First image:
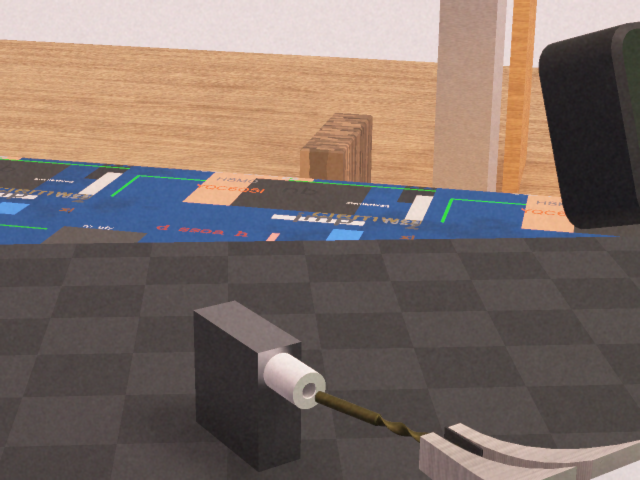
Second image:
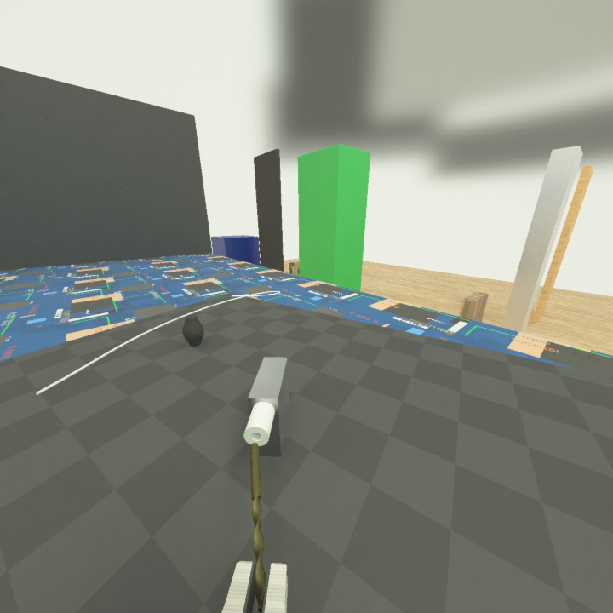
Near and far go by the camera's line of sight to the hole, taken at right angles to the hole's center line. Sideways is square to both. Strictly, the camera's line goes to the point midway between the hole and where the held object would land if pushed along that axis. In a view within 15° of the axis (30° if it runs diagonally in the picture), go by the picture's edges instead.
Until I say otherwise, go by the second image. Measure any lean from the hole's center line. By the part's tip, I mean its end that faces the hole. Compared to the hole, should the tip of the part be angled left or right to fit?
Right.
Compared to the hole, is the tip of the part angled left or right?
Left.
